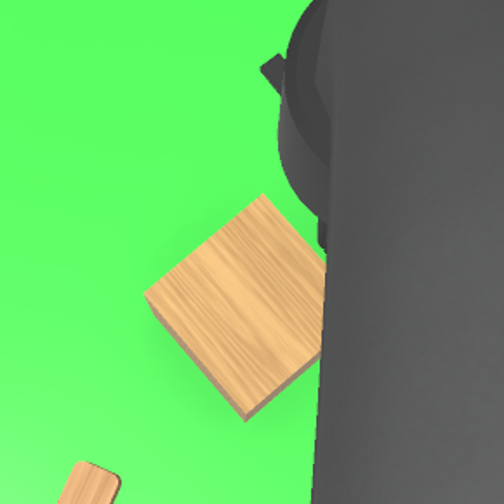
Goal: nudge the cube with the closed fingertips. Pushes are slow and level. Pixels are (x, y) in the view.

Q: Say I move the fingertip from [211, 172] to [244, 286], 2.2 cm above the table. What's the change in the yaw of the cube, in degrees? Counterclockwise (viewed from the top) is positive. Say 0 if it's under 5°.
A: 0
